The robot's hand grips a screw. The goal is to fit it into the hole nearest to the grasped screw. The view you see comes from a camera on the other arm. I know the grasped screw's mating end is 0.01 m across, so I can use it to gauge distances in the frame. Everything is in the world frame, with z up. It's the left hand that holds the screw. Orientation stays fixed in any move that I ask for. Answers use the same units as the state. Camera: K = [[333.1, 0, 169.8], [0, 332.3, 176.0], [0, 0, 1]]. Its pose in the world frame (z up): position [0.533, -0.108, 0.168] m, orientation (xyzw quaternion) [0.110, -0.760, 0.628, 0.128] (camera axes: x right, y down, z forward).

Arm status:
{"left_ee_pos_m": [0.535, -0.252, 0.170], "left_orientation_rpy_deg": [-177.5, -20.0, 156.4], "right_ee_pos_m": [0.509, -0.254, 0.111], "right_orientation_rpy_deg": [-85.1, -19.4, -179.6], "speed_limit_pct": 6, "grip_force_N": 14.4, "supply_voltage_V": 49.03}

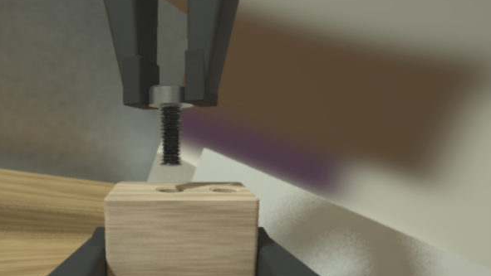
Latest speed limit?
6%
